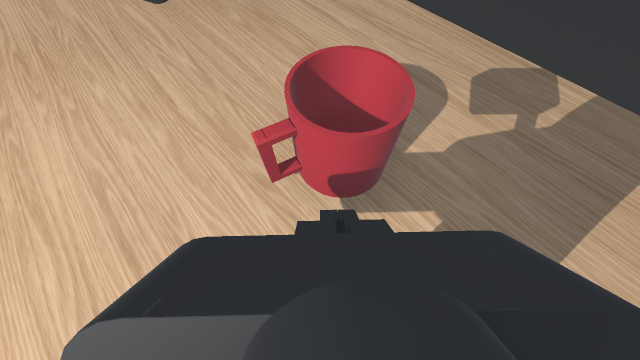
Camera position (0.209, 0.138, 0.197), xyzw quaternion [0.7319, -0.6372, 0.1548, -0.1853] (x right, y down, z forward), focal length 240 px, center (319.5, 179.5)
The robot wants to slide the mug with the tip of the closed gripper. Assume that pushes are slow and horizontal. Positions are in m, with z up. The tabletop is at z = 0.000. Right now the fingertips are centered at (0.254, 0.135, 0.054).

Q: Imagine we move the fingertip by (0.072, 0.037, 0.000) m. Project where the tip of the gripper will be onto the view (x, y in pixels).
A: (298, 128)

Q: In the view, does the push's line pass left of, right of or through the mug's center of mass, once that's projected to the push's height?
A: Left of it

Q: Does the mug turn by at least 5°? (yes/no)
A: yes

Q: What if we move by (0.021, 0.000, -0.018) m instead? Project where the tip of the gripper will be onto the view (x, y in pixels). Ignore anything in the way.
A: (338, 205)

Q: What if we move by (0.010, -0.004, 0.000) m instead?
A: (345, 211)

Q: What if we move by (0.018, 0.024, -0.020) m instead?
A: (306, 206)

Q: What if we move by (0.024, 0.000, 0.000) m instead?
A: (341, 190)

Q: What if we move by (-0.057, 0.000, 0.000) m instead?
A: (325, 334)

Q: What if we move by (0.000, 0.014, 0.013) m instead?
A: (313, 215)

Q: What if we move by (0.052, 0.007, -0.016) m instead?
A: (333, 165)
